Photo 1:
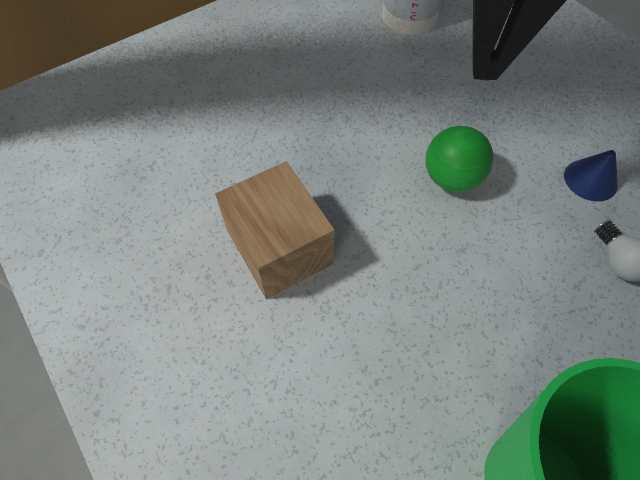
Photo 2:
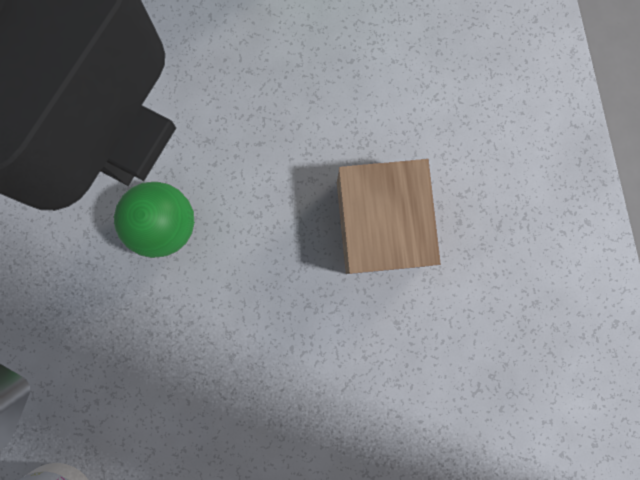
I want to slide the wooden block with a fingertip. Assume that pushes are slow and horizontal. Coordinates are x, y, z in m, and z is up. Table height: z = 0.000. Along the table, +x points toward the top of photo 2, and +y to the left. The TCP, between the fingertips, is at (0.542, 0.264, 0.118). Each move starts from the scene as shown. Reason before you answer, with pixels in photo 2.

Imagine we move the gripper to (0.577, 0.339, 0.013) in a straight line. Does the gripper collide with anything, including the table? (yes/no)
Path of the gripper's tip: (121, 173) to (75, 154)
Height above the table: 0.118 m to 0.013 m
Nothing is in the way.
Answer: no

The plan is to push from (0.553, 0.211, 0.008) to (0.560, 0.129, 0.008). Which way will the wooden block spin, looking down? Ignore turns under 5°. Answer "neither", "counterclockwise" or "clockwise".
Center of mass: (384, 220)
Path: (266, 192) to (386, 180)
Looking along the push, its line passes 0.028 m left of the center of mass.
Pushing on the left turns it clockwise.
Answer: clockwise

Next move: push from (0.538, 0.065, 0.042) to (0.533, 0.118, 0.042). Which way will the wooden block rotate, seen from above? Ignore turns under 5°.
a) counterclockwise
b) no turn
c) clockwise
Center of mass: (384, 220)
Path: (498, 205) to (412, 214)
The line of the push goes through the center of mass.
That leaves almost no lever to turn it.
Answer: b
